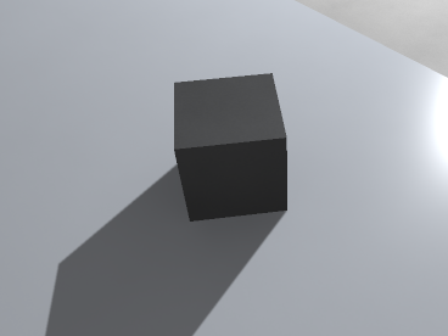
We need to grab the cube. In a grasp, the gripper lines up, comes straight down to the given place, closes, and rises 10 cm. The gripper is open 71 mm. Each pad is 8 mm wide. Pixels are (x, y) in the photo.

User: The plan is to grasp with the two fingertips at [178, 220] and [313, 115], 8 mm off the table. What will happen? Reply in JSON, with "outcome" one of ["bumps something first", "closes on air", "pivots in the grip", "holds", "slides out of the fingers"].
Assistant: {"outcome": "holds"}
